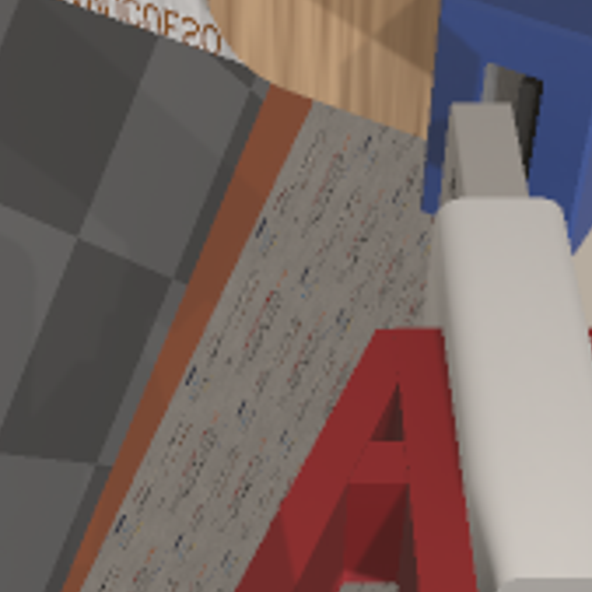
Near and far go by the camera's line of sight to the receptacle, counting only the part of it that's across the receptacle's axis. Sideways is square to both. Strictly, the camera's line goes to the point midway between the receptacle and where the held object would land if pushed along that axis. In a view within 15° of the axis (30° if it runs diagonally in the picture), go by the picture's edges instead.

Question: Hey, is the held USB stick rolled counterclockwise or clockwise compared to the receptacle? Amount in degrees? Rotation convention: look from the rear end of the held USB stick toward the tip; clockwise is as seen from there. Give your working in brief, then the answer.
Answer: Across its tip, its midline runs from (443, 166) to (501, 166)
Matched to the receptacle, that would run from (443, 166) to (501, 166)
So it's rolled about 0°
Answer: 0°
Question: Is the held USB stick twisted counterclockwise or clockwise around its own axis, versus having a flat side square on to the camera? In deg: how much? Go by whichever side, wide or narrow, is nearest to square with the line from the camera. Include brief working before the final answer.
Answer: Across its tip, its midline runs from (443, 166) to (501, 166)
Square to the camera, that would run from (443, 171) to (501, 161)
So it's rolled about 13° clockwise
Answer: Clockwise, 13°
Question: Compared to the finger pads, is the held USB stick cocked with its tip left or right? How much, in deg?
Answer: 0°
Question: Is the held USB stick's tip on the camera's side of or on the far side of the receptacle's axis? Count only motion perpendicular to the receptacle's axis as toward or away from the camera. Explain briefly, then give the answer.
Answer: Tip at (472, 166), receptacle at (505, 137)
Gap along the axis ≈ 3.6 mm
Pushed straight in, it lands at (492, 141)
Its miss has a component of 10.6 px away from the camera
Scale that way ≈ 10.0 px/mm
Offset = 10.6 / 10.0 = 1.1 mm
Answer: Far side
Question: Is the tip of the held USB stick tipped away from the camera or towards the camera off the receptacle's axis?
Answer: Away
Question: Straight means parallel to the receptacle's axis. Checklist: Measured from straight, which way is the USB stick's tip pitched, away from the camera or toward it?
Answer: The tip is pitched 15° away from the camera.
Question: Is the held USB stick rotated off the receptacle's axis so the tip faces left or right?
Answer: Left
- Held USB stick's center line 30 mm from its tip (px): (518, 465)
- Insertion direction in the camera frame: [0.51, -0.66, 0.56]
